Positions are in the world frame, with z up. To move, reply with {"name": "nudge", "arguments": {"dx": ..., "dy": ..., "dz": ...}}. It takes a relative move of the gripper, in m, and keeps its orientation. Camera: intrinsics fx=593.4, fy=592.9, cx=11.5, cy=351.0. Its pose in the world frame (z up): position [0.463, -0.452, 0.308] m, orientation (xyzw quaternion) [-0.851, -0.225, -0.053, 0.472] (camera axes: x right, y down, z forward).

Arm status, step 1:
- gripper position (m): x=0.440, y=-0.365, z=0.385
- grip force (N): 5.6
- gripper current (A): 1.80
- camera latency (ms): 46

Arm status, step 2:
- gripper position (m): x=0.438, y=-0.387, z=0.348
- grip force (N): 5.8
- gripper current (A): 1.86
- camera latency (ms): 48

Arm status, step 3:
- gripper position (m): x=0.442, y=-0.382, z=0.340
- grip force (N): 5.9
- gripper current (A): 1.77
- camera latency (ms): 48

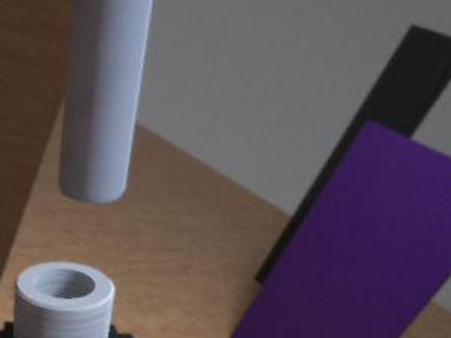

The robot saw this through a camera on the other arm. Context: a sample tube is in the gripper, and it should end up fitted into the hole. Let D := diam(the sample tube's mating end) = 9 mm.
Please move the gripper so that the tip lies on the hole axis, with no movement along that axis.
{"name": "nudge", "arguments": {"dx": -0.003, "dy": 0.002, "dz": -0.001}}

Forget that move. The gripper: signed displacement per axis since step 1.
x=0.002, y=-0.017, z=-0.045
